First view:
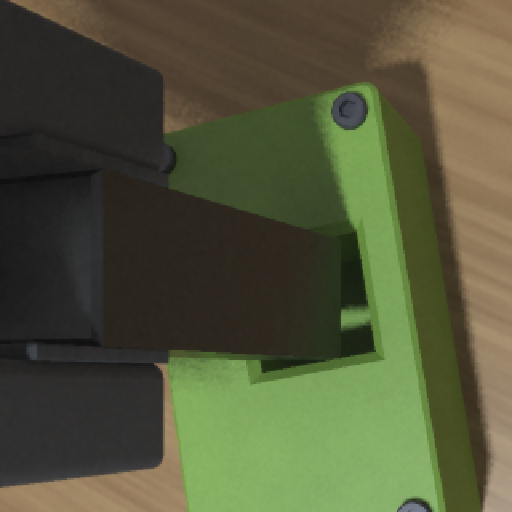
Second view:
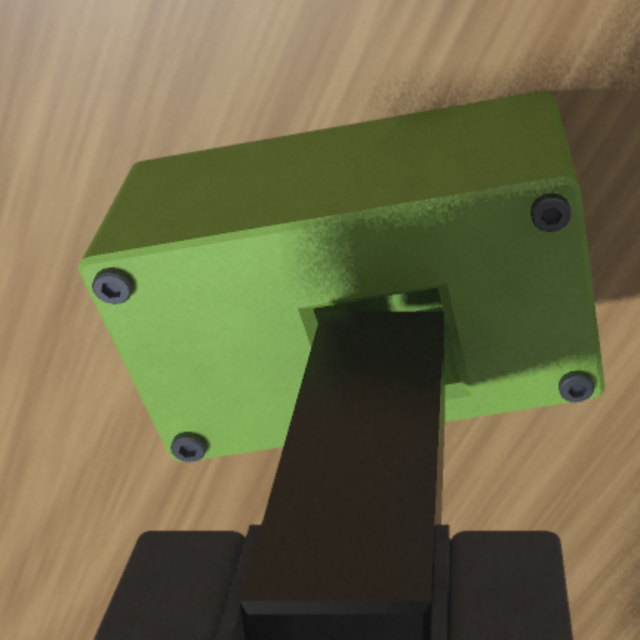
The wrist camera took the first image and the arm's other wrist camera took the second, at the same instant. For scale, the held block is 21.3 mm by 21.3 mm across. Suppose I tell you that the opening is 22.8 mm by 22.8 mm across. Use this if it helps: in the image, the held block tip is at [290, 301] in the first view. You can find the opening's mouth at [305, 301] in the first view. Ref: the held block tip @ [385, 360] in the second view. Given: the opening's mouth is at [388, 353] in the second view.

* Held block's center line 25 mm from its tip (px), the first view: [216, 290]
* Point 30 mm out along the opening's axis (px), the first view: [240, 279]
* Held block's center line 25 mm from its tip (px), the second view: [373, 446]
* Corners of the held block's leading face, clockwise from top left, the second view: [328, 313], [438, 313], [440, 404], [334, 404]
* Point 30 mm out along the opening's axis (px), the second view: [382, 476]
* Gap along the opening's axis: 4 mm
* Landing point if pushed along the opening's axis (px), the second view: [386, 347]
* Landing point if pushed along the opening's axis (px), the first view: [297, 303]
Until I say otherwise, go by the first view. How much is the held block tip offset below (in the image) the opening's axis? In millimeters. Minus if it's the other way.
1
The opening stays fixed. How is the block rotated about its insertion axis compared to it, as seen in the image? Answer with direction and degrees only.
clockwise 10 degrees
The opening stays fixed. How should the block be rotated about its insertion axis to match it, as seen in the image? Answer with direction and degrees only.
counterclockwise 10 degrees
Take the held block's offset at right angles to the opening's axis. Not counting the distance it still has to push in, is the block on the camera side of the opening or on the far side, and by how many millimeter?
On the far side, 1 mm.
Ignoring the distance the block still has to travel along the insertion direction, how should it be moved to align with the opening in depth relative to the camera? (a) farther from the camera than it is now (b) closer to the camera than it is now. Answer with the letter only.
b
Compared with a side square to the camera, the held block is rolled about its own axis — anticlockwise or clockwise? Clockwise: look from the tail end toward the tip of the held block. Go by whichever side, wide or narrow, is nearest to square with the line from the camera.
Anticlockwise
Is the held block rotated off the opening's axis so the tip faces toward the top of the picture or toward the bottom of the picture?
Up
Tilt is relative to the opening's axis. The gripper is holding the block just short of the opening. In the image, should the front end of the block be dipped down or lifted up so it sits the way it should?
down
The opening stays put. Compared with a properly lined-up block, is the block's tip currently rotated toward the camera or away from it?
The tip is rotated 7° toward the camera.
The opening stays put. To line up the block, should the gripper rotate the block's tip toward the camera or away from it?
Rotate the tip 7° away from the camera.
